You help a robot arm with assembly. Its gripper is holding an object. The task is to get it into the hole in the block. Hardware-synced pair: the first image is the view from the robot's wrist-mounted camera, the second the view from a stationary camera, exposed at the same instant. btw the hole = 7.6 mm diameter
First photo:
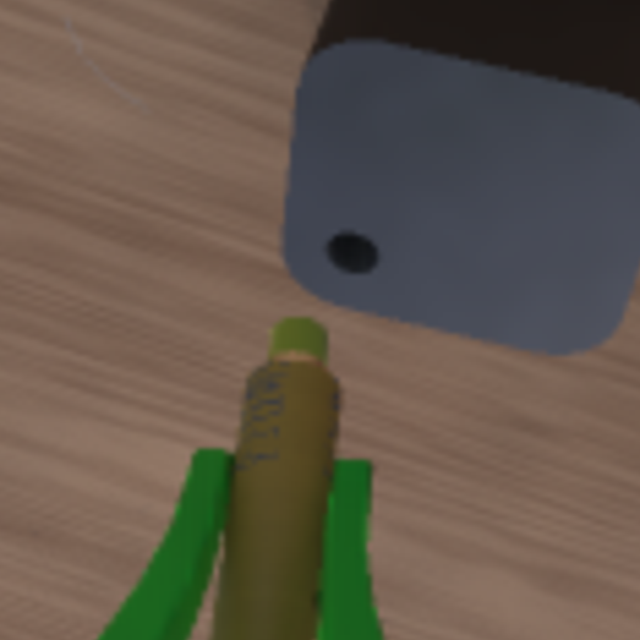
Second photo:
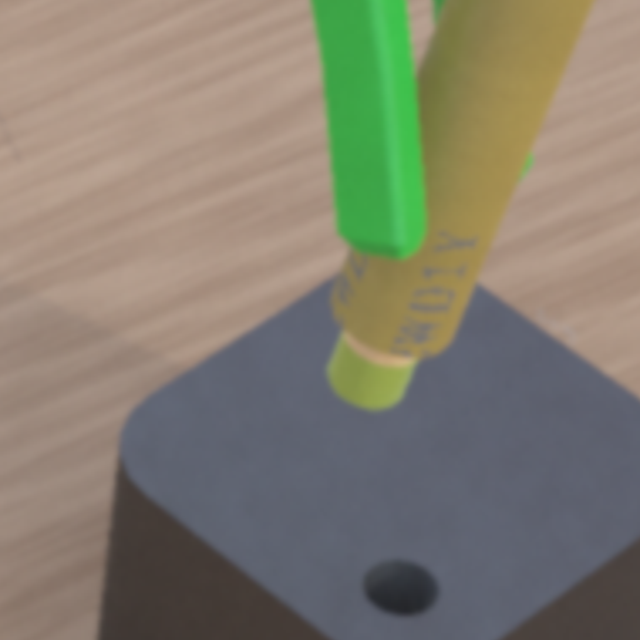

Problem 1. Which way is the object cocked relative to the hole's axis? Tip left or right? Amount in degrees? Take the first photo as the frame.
Left, 9 degrees

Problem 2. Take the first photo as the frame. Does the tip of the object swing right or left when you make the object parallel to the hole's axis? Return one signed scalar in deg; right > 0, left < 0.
9

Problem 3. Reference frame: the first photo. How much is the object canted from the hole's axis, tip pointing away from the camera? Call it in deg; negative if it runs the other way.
-4

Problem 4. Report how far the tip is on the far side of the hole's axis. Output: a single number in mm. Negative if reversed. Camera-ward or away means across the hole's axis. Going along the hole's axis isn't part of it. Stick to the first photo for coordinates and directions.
-6.7
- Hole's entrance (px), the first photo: (352, 253)
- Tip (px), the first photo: (300, 334)
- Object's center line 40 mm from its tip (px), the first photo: (266, 615)
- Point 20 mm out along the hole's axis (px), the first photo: (320, 354)
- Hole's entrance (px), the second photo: (400, 587)
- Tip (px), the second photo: (364, 383)
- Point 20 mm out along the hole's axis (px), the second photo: (430, 442)
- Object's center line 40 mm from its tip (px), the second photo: (502, 43)
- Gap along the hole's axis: 23.9 mm
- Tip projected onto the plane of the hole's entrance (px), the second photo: (332, 558)
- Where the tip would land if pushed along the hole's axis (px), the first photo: (341, 211)

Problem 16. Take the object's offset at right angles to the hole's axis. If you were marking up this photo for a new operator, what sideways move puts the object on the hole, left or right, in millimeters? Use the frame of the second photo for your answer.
Right, 7.1 mm

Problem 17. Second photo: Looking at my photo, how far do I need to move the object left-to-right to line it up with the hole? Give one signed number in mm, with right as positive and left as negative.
+7.1 mm

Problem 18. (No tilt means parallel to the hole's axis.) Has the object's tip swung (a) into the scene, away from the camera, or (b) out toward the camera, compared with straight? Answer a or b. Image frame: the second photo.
b

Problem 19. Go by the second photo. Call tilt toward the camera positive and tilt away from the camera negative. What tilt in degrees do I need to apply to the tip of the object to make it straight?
-4°
